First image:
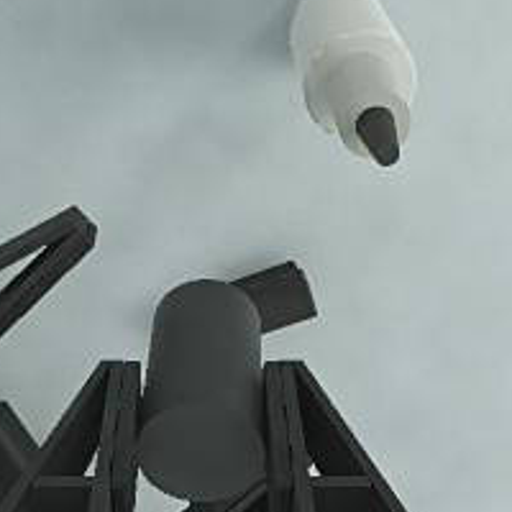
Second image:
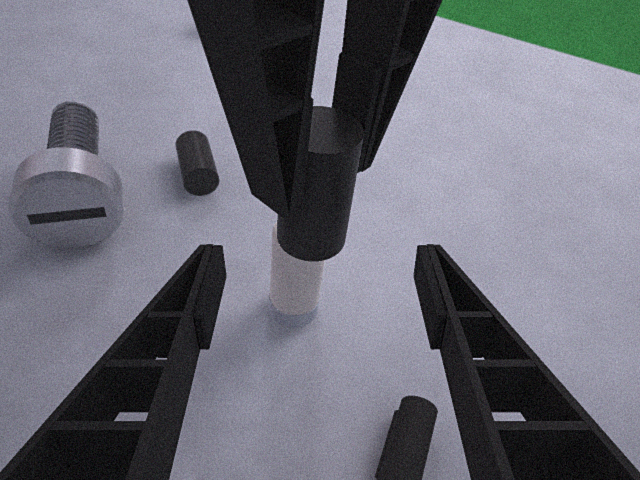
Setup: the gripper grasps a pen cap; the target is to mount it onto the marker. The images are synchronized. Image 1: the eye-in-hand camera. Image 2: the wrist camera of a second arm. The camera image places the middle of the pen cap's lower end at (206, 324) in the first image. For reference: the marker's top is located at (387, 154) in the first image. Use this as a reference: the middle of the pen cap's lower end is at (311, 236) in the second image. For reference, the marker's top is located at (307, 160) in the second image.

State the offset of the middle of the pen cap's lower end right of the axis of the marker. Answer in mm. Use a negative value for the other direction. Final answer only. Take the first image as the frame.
-28.4
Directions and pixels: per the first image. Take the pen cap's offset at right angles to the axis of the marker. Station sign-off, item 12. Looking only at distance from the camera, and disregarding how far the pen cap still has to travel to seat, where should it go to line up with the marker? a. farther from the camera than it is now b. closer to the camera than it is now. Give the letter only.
b
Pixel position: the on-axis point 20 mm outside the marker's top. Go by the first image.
(413, 220)
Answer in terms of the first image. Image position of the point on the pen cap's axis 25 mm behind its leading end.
(201, 433)
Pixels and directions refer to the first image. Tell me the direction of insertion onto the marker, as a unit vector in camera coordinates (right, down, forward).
[0.02, -0.57, 0.82]
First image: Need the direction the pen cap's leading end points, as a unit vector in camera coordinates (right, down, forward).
[0.03, -0.57, 0.82]
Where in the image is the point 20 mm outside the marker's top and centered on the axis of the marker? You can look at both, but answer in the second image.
(314, 96)
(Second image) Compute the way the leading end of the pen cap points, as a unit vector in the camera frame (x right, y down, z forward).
[-0.08, 0.69, 0.72]
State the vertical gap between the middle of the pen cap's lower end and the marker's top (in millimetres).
4.3 mm
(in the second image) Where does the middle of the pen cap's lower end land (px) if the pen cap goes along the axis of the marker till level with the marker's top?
(309, 249)
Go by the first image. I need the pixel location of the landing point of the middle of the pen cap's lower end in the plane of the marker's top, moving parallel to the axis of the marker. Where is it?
(206, 309)
